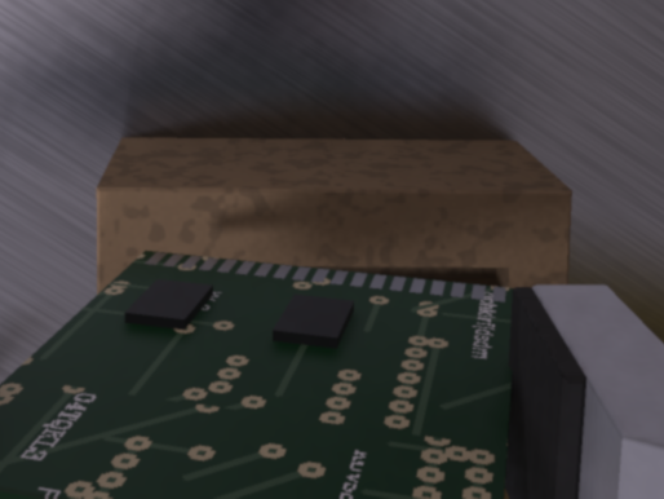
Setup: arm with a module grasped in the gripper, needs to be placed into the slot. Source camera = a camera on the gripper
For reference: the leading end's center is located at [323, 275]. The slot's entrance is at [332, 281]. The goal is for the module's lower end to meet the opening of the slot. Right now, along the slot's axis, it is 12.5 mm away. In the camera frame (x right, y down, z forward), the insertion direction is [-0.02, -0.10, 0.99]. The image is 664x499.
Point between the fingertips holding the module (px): [241, 385]
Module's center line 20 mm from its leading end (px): [276, 358]
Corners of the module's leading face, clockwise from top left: [147, 249], [516, 287], [516, 303], [147, 263]
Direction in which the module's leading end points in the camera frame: [0.26, -0.11, 0.96]
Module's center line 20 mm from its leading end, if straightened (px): [340, 359]
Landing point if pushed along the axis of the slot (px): [315, 236]
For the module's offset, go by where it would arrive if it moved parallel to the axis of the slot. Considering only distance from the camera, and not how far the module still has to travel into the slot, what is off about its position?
It is too close to the camera
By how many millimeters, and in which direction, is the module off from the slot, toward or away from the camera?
5.7 mm toward the camera
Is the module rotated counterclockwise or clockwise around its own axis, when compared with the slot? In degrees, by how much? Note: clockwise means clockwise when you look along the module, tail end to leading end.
0°
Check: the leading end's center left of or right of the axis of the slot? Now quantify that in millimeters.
0.8 mm left
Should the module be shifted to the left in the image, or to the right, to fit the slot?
It should be shifted to the right.
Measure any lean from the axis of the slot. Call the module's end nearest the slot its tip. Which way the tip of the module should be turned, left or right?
It should be turned to the left.
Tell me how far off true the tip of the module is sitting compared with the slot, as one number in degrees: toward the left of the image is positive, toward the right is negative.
-16°
